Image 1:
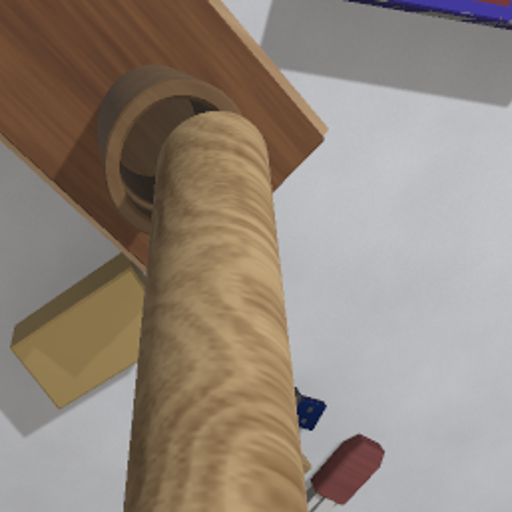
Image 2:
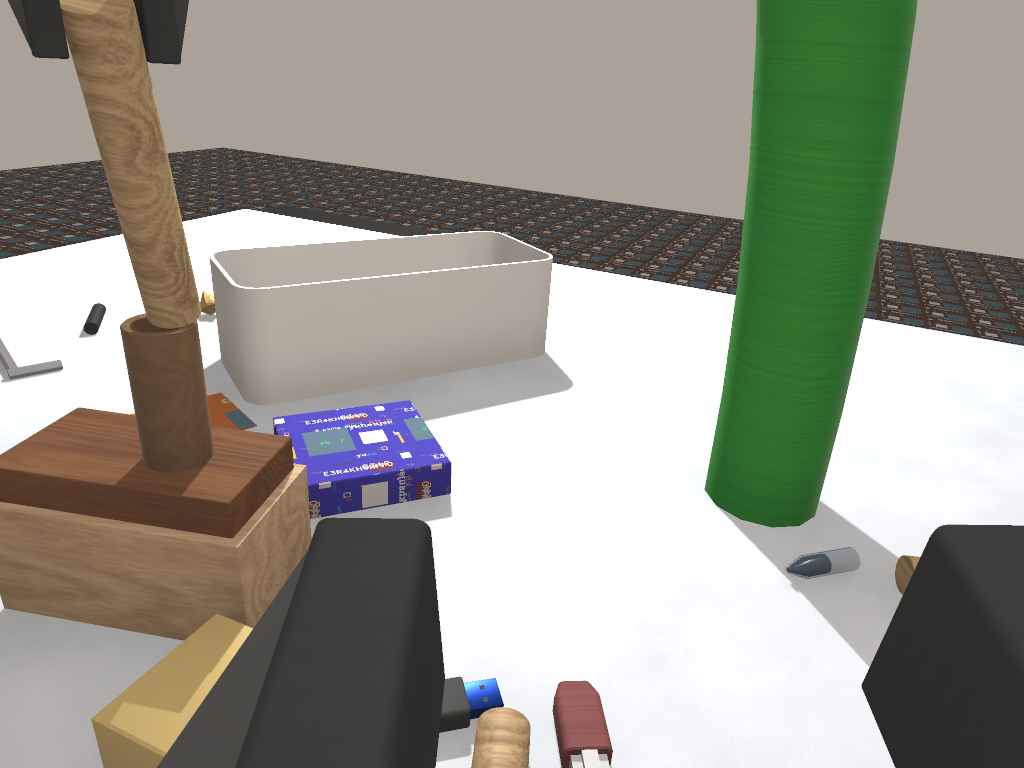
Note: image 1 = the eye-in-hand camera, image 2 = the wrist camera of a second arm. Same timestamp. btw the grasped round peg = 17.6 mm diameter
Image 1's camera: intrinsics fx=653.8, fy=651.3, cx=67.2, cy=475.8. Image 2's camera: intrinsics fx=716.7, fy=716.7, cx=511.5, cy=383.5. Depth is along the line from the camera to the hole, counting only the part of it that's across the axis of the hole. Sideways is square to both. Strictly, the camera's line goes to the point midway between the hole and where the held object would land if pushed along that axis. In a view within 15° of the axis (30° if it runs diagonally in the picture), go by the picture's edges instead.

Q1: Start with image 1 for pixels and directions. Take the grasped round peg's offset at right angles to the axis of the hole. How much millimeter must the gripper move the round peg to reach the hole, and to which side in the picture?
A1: 5.2 mm to the left

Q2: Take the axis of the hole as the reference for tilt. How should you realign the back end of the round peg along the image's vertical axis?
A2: Tilt it up

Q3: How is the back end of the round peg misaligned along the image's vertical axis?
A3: Tilted down

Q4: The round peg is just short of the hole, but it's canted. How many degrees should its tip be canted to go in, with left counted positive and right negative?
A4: +6.5°

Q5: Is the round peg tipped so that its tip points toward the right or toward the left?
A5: Its tip points toward the right.
